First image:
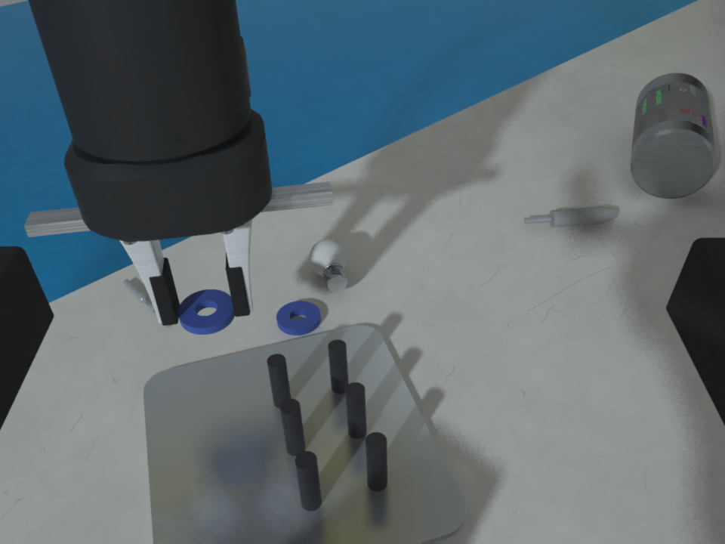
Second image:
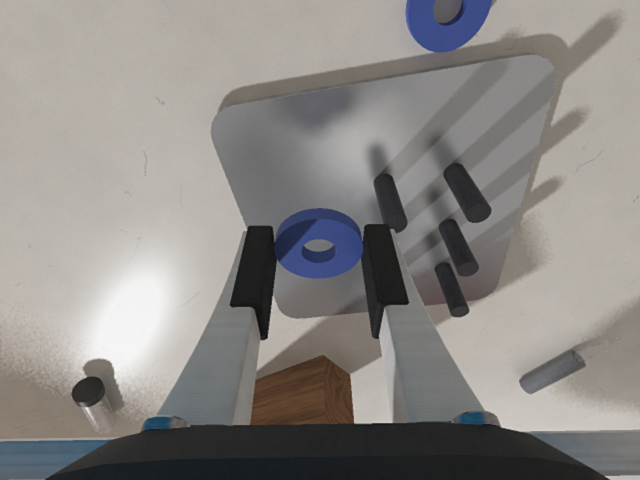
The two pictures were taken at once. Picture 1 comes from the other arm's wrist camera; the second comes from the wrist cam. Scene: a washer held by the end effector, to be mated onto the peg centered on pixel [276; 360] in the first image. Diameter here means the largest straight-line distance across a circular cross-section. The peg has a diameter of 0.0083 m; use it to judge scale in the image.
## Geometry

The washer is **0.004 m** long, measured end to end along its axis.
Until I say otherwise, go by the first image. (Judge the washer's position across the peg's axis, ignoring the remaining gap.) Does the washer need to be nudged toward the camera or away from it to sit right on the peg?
Toward it
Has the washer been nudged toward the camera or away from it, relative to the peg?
Away from it
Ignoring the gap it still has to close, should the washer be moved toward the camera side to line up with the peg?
Yes
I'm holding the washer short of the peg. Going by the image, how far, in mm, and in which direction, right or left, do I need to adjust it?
25 mm, right
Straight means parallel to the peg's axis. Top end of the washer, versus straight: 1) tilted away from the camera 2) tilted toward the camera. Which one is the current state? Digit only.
2
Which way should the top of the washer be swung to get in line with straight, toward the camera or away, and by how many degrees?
Away from the camera, 4°
